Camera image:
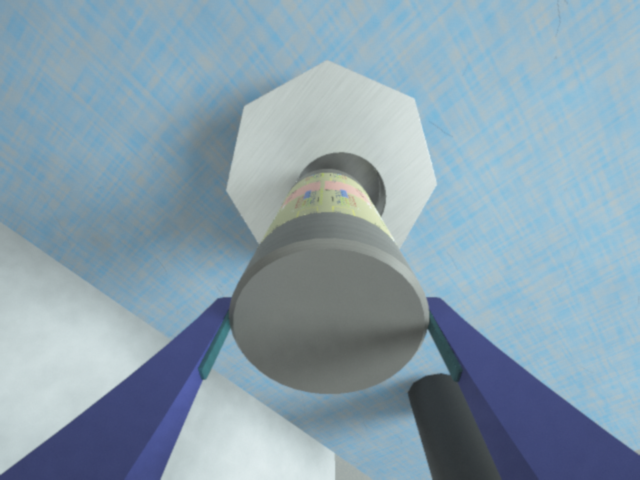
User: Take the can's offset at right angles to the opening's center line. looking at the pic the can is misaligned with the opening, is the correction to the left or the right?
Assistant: to the right

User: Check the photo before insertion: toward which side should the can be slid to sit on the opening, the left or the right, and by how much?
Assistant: The right, 9.5 mm

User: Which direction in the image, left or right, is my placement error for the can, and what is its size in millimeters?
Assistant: Left, 9.5 mm

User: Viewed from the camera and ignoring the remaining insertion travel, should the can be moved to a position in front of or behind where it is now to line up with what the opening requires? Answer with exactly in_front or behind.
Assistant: in_front
